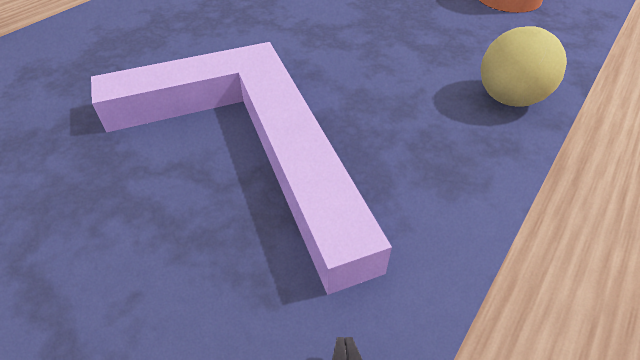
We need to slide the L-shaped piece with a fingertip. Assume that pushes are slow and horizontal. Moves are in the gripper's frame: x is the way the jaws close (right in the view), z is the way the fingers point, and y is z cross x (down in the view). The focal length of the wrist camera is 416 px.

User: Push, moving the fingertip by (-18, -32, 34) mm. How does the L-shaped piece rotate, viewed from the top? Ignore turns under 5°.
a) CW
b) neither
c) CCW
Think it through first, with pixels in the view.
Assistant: The push goes from (344, 349) to (298, 234).
In the view, it goes mostly up.
The center of mass is at (248, 122).
The push's line passes through the center of mass.
Pushing up, through the center of mass, slides it with almost no turn.
Answer: b

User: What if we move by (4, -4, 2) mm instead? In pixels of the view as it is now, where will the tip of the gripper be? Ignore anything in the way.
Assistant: (356, 335)

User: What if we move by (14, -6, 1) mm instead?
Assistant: (386, 330)

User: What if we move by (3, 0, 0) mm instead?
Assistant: (354, 349)

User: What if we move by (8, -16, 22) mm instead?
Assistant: (363, 283)

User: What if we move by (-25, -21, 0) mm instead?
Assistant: (269, 288)

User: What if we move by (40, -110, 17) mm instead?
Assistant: (458, 29)
